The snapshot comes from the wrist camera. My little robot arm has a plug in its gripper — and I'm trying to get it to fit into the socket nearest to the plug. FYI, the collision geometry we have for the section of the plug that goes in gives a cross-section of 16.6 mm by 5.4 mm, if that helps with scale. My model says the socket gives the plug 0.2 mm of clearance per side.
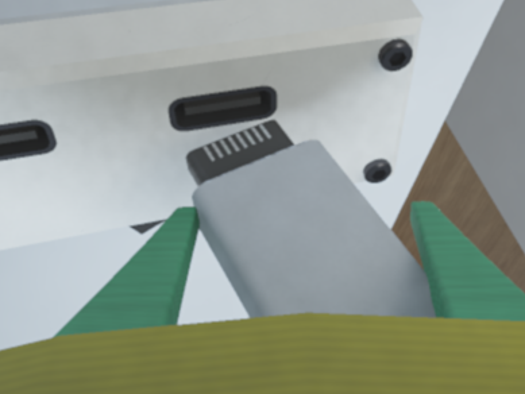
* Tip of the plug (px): [232, 144]
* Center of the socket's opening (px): [224, 108]
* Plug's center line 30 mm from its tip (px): [325, 280]
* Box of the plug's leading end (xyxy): [183, 116, 277, 174]
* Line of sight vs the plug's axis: 49 deg
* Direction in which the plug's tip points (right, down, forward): [-0.51, -0.65, 0.57]
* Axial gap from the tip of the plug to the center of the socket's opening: 9.1 mm
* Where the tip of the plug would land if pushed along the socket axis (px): [223, 108]
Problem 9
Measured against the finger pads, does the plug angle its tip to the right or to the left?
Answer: Left
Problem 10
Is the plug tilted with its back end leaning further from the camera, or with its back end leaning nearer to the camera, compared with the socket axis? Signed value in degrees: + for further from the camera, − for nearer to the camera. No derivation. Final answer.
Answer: 2
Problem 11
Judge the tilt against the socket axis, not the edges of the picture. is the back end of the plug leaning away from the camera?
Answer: yes
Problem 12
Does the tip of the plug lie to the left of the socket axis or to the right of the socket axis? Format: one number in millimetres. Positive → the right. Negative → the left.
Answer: -0.2
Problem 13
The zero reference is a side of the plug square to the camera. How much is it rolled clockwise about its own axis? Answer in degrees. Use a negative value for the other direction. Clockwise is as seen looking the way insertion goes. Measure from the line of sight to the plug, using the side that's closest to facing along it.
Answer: 18
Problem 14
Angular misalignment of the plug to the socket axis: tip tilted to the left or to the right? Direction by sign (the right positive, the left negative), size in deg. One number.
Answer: -14
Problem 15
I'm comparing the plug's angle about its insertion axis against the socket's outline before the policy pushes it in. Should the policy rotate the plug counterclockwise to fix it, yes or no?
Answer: No.
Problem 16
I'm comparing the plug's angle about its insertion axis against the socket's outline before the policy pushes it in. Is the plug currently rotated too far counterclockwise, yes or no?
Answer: Yes.
